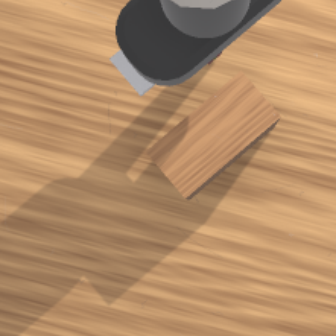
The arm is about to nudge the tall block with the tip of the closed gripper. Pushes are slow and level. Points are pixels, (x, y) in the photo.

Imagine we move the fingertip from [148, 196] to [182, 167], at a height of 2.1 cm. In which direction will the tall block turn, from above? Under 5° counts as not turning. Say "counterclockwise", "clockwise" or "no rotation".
no rotation
